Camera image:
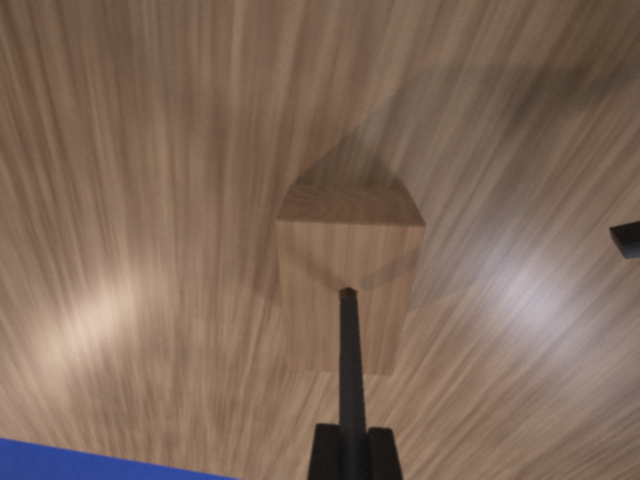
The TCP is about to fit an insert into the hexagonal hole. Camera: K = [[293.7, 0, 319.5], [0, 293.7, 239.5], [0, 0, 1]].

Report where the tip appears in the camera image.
(348, 303)
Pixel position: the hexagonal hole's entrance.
(348, 295)
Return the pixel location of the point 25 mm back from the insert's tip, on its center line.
(349, 351)
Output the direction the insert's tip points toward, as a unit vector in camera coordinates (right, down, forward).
[0.06, -0.51, 0.86]
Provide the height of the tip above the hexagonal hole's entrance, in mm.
5
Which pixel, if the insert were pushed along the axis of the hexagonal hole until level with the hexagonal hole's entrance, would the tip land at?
(348, 295)
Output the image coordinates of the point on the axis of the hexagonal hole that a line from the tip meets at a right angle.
(348, 303)
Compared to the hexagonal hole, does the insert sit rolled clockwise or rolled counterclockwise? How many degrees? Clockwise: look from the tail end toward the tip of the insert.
0°
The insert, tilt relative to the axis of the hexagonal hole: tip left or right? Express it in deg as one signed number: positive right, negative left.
0
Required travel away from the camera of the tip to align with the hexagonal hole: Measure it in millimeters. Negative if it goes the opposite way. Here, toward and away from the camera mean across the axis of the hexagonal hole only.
0
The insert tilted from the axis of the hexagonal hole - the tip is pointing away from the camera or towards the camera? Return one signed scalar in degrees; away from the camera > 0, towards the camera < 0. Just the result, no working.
0
